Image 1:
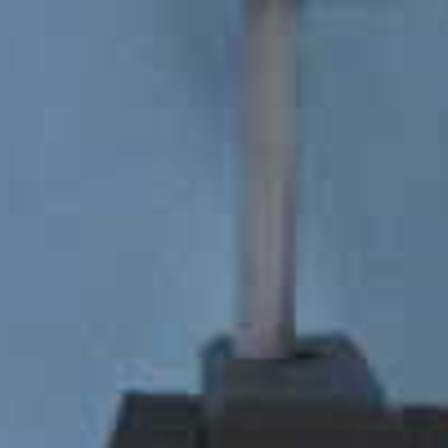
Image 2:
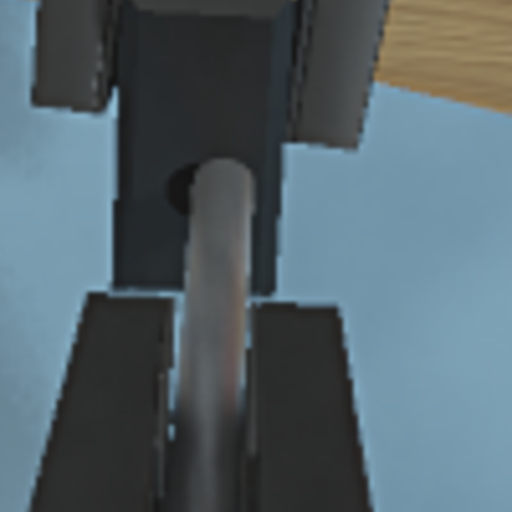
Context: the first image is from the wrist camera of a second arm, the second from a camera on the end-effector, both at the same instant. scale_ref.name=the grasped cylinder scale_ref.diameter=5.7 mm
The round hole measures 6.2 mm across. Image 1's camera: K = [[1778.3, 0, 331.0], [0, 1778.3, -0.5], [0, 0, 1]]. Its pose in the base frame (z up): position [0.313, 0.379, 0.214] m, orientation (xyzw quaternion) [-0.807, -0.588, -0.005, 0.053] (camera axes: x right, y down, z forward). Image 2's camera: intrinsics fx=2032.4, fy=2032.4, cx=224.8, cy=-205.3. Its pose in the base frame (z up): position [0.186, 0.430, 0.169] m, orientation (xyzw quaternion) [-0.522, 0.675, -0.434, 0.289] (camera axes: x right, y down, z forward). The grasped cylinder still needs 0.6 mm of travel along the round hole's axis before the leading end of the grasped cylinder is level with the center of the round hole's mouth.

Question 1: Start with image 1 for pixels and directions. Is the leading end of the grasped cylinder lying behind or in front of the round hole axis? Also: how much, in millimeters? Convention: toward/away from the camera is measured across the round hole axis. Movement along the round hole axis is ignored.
1.5 mm in front
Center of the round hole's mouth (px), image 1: (290, 355)
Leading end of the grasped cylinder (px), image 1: (264, 352)
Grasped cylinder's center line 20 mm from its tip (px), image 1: (269, 136)
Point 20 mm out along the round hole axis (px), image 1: (292, 141)
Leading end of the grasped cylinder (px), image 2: (223, 184)
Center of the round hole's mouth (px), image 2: (197, 191)
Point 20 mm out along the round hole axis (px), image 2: (188, 321)
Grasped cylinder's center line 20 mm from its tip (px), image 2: (214, 312)
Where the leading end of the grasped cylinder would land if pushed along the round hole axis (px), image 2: (223, 180)
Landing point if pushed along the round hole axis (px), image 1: (264, 358)
